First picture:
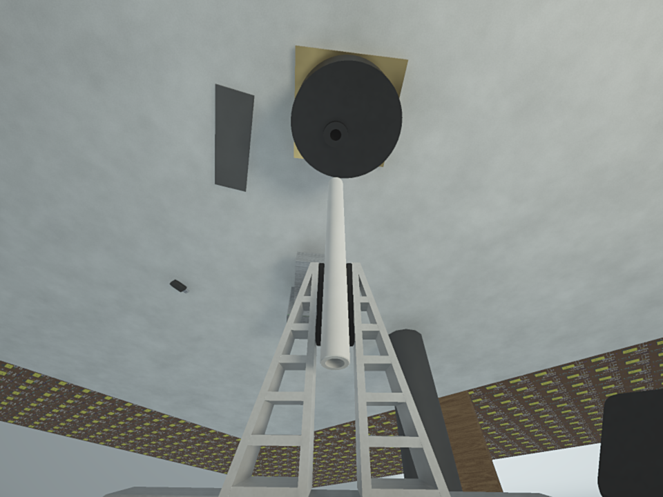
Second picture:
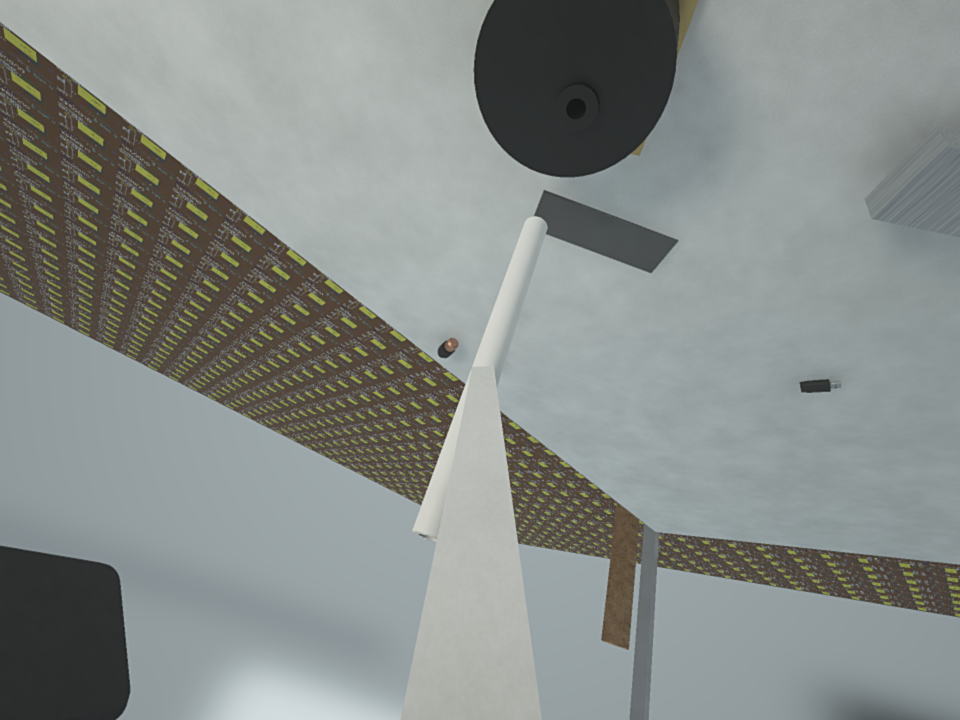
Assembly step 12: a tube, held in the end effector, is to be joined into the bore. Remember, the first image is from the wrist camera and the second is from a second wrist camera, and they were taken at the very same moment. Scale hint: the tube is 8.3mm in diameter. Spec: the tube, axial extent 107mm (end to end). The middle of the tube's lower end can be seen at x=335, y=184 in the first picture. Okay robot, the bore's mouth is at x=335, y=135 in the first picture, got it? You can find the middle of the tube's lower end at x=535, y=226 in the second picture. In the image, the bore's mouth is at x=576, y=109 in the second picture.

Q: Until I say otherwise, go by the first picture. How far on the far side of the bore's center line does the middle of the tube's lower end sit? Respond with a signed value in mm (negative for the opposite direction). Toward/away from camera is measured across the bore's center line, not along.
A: 0

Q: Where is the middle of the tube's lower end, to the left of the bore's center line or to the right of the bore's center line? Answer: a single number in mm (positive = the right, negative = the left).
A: 0

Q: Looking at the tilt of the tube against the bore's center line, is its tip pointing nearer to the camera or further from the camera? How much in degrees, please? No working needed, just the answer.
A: 0°
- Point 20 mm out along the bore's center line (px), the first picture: x=335, y=143
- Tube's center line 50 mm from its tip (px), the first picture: x=335, y=237
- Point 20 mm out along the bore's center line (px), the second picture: x=568, y=130
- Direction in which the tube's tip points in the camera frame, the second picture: [0.29, -0.81, 0.51]
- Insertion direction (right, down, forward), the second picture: [0.29, -0.81, 0.51]
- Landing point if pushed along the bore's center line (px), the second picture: x=575, y=109
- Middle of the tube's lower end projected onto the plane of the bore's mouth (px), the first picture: x=335, y=134
